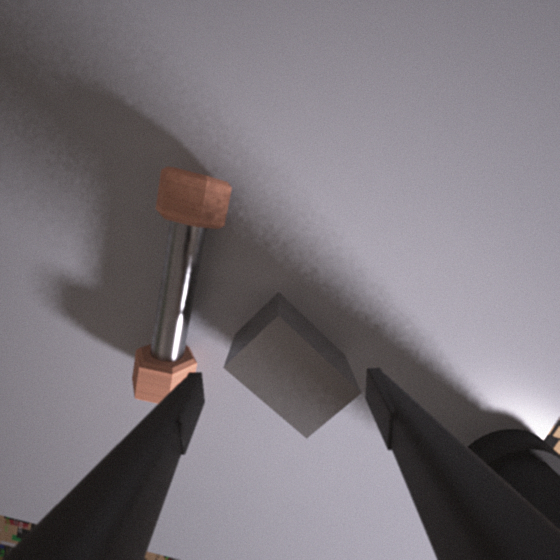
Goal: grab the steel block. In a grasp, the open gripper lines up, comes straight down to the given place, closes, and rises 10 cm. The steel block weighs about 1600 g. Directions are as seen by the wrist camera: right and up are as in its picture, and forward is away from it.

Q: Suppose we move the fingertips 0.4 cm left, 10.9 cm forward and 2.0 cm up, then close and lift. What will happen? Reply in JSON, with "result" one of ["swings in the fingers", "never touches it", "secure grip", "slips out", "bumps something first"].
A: {"result": "slips out"}

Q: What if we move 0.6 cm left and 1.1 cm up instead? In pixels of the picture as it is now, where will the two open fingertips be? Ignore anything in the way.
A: (188, 359) and (350, 355)

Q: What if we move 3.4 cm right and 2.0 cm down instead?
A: (294, 441) and (456, 437)

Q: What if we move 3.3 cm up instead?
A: (204, 298) and (365, 294)

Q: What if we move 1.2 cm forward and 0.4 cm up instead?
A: (211, 368) and (357, 364)

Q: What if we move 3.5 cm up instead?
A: (203, 294) and (365, 290)
